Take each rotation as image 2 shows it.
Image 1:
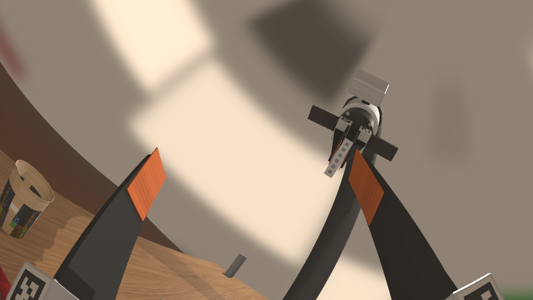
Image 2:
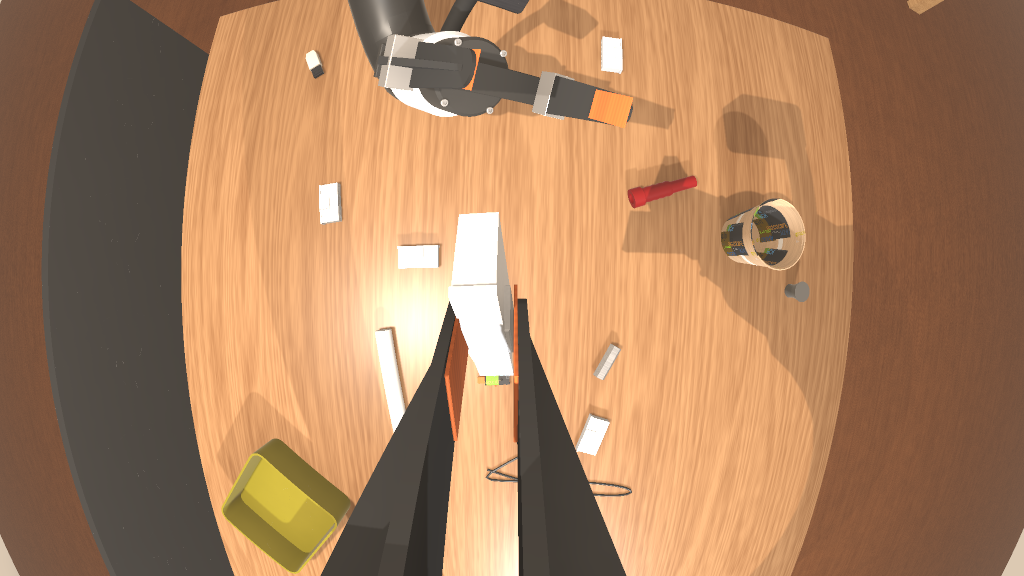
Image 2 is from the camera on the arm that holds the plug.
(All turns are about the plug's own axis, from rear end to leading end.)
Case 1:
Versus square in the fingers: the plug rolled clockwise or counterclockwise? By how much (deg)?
Counterclockwise, 5°
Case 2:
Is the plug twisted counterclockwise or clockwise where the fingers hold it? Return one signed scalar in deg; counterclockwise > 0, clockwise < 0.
5
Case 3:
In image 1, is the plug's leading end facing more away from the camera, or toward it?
Toward
